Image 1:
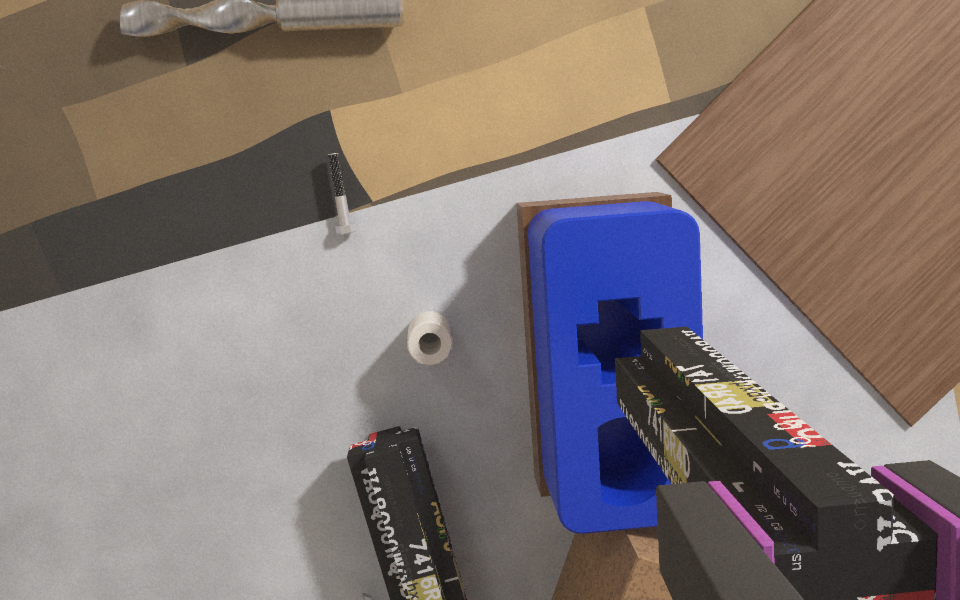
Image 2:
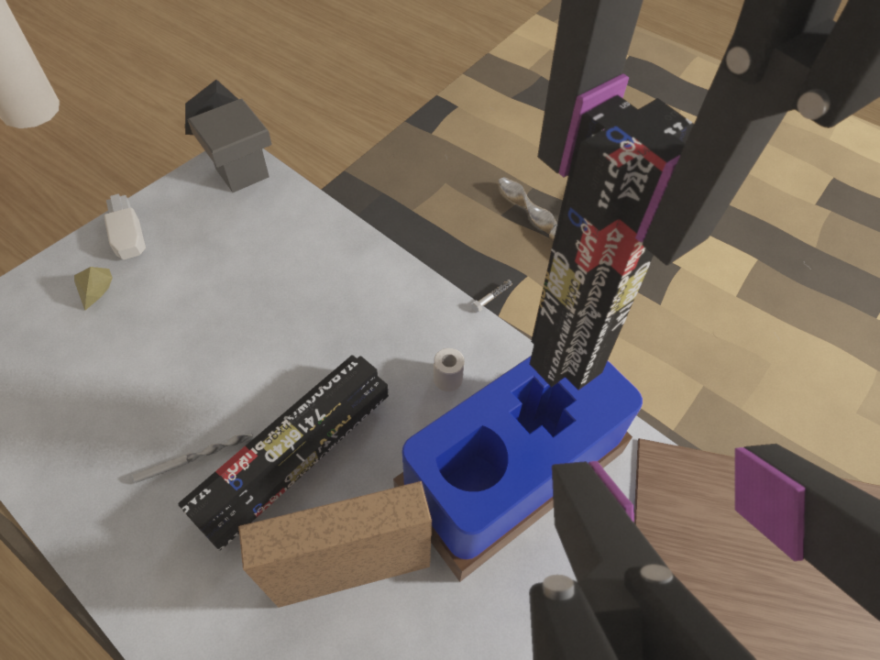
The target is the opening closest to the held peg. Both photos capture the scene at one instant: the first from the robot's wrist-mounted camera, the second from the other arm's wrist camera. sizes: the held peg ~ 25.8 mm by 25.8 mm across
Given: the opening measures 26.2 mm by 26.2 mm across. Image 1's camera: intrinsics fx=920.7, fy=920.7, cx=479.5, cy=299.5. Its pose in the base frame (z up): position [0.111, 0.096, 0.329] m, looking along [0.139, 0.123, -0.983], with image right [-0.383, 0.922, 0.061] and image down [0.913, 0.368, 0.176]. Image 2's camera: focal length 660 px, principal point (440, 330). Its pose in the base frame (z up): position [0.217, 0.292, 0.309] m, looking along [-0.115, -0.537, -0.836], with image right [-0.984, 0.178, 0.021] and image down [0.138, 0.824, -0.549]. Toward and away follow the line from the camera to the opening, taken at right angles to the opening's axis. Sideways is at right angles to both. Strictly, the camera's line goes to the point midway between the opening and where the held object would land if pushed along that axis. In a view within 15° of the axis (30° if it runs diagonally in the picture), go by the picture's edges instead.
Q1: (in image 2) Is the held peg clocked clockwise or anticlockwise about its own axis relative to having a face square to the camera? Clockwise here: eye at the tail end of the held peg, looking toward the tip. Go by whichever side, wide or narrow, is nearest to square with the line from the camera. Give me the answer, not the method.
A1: Clockwise
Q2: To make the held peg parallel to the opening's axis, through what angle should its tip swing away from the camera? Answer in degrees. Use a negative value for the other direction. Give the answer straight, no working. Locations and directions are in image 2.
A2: -1.5
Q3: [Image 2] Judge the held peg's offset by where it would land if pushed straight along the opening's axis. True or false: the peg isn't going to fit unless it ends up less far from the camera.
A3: False
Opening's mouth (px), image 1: (620, 342)
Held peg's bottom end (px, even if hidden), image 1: (664, 375)
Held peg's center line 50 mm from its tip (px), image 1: (727, 444)
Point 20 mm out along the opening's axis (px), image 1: (635, 357)
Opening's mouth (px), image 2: (542, 405)
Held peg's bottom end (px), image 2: (565, 357)
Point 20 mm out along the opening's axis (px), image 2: (550, 383)
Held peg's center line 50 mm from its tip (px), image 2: (592, 277)
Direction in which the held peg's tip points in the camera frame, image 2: [0.00, 0.53, 0.85]
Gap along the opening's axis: 42.8 mm
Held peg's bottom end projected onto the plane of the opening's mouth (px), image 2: (547, 409)
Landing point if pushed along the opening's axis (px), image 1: (628, 339)
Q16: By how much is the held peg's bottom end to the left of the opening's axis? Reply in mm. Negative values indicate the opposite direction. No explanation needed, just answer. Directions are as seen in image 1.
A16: -2.5
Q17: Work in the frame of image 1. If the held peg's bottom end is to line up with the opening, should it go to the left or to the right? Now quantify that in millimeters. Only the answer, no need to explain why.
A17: Left, 2.5 mm
